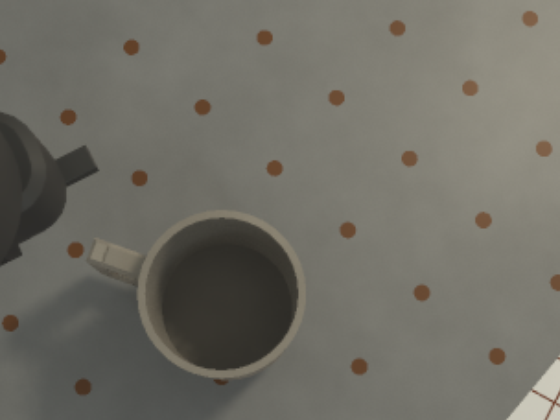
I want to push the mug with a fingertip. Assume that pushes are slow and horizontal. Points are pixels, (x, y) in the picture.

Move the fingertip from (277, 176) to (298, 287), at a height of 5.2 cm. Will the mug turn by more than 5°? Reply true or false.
true
